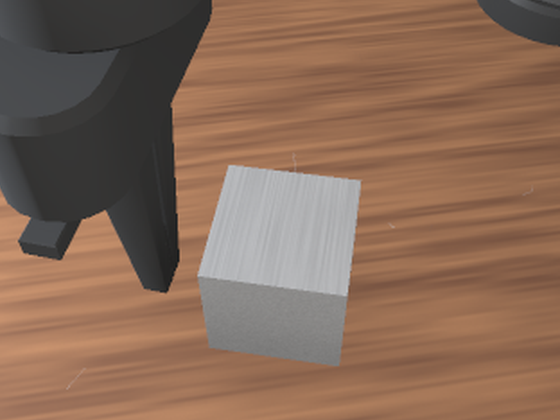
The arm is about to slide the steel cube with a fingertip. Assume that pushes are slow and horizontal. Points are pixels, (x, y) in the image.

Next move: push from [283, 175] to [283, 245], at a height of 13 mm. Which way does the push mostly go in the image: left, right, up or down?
down

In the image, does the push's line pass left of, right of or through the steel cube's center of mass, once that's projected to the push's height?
Through it

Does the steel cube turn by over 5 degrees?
No.
